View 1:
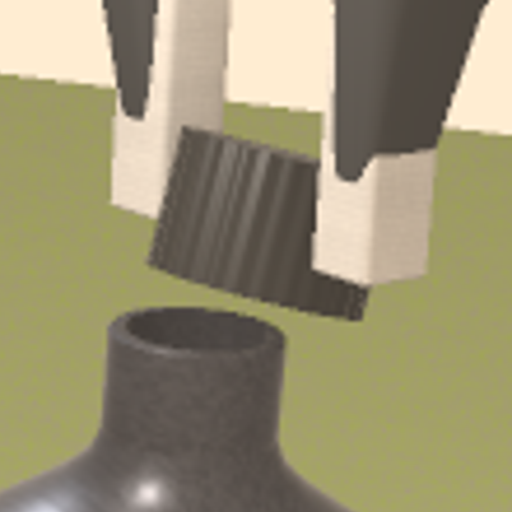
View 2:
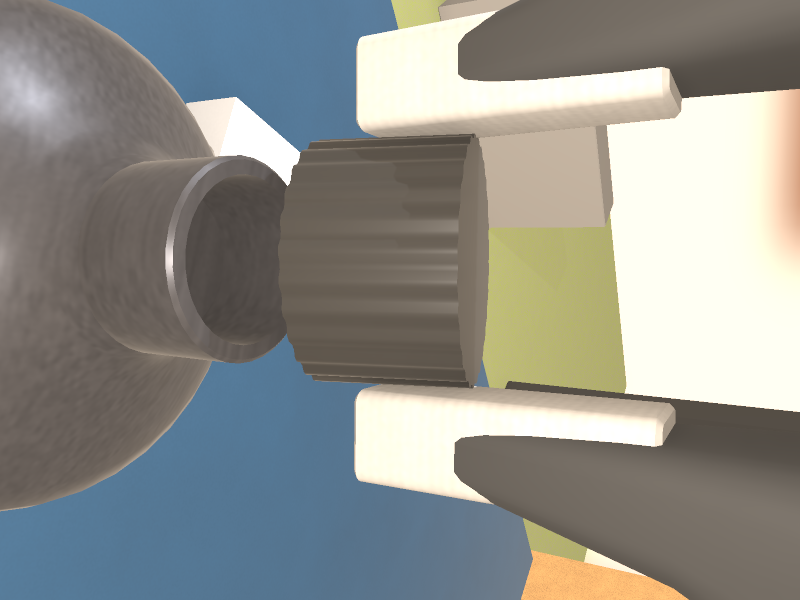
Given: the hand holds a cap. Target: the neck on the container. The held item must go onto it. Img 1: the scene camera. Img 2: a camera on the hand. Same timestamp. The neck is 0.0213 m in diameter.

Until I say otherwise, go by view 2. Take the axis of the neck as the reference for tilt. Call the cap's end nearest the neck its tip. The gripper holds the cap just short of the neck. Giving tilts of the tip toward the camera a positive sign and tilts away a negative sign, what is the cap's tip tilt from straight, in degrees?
+15°
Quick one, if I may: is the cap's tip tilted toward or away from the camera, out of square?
Toward
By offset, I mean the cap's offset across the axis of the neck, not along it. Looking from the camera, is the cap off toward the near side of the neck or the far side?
Far side
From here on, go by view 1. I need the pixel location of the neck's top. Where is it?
(197, 330)
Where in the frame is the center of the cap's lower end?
(254, 292)
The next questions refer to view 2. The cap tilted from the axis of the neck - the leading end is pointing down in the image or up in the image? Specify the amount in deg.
down, 1°
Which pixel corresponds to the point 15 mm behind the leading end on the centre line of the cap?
(460, 262)
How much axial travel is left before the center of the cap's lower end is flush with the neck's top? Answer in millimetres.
3.6 mm
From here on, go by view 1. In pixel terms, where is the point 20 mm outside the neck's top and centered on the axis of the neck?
(211, 163)
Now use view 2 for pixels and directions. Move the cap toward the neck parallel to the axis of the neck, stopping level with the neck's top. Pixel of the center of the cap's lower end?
(300, 261)
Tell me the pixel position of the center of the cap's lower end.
(326, 261)
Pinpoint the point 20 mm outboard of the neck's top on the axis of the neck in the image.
(424, 264)
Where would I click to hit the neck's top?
(249, 260)
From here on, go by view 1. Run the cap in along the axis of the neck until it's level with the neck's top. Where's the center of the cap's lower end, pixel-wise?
(251, 321)
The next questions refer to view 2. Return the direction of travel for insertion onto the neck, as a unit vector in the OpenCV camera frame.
[-0.88, -0.05, 0.47]
